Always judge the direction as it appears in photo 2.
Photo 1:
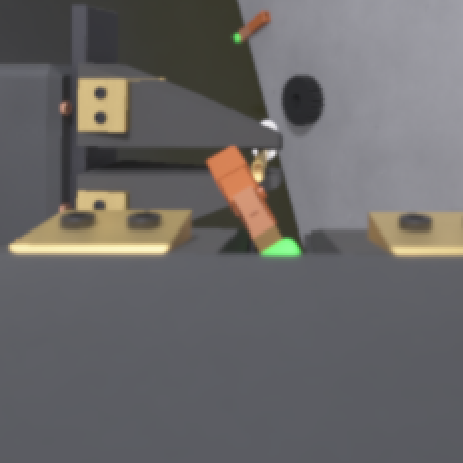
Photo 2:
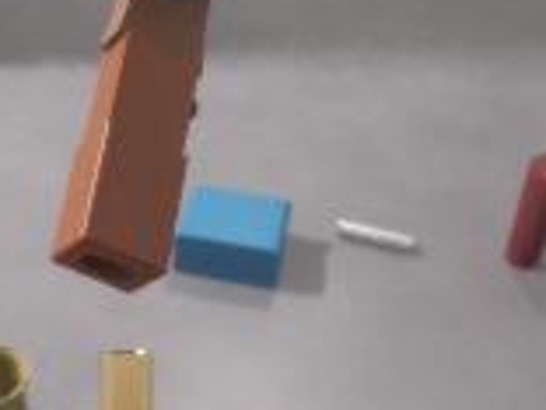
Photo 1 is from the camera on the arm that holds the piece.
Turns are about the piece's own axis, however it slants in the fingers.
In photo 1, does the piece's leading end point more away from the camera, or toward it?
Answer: away
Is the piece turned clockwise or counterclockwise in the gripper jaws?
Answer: clockwise
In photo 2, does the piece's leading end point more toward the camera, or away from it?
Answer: toward
